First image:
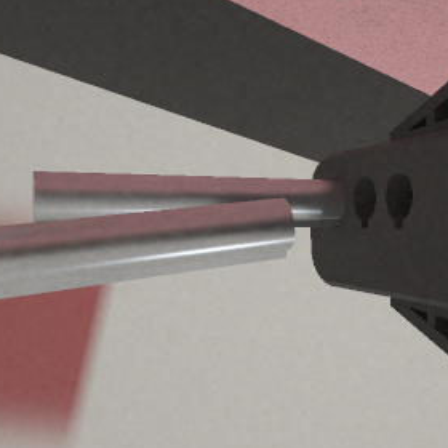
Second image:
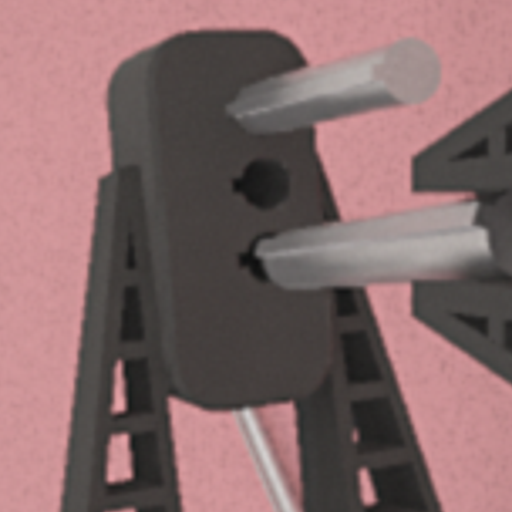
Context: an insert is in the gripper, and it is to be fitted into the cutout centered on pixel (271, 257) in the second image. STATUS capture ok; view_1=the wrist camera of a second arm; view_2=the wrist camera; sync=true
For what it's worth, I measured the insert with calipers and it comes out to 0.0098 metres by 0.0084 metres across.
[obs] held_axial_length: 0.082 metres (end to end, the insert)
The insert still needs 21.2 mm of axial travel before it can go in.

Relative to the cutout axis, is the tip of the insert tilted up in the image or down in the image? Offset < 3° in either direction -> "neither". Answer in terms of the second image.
neither

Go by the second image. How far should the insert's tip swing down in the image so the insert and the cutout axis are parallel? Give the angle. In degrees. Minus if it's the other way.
-2

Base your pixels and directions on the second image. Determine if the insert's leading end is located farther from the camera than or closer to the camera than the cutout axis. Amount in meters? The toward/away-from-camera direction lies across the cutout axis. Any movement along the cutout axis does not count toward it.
Closer, 0.005 m

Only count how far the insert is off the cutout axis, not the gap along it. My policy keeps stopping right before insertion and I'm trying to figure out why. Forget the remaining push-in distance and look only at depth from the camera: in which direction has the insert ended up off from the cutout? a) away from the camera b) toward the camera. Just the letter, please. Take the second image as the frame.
b

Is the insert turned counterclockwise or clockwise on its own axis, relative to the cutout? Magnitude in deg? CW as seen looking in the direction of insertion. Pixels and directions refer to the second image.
Clockwise, 24°

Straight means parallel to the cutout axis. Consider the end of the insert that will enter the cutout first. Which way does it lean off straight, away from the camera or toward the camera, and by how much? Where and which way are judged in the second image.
Away from the camera, 6°

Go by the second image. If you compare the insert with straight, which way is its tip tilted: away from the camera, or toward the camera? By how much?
Away from the camera, 6 degrees
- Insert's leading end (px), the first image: (285, 224)
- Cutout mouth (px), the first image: (398, 196)
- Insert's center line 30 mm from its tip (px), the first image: (80, 248)
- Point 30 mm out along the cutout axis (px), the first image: (232, 193)
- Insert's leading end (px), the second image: (291, 259)
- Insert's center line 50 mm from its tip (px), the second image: (407, 246)
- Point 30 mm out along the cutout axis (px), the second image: (345, 261)
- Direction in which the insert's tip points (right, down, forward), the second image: [-0.30, 0.04, 0.95]
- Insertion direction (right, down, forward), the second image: [-0.40, -0.01, 0.91]
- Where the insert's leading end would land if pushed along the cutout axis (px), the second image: (244, 257)
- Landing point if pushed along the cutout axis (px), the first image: (396, 222)

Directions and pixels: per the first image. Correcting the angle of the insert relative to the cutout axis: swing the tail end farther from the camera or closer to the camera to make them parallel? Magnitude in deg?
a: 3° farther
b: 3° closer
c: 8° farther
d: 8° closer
b

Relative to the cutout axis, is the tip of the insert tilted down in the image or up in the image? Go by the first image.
Up

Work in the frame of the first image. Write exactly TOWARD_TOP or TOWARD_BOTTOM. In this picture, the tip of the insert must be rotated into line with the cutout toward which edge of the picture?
TOWARD_BOTTOM
